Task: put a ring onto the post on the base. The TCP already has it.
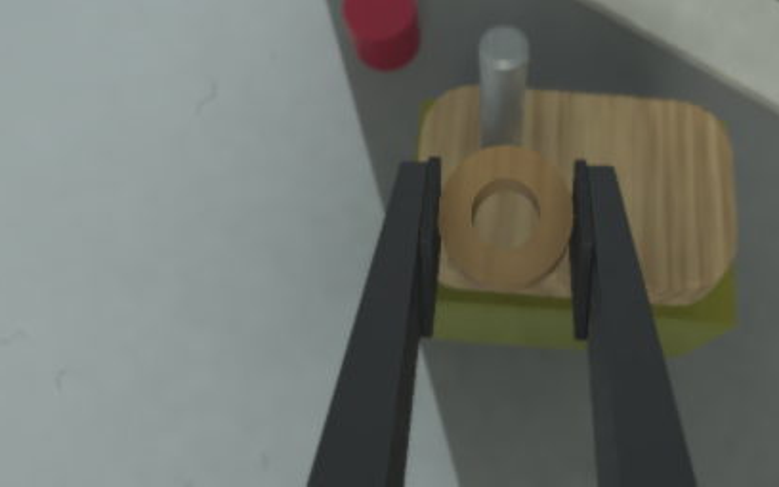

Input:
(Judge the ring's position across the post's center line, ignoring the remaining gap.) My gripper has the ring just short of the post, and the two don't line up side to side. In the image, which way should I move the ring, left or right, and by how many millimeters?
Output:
Left, 1.5 mm

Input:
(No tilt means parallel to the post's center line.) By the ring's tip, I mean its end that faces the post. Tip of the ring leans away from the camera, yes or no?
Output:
Yes

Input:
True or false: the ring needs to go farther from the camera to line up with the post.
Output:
True

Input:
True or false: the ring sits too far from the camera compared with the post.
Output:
False

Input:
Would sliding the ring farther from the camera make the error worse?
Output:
No
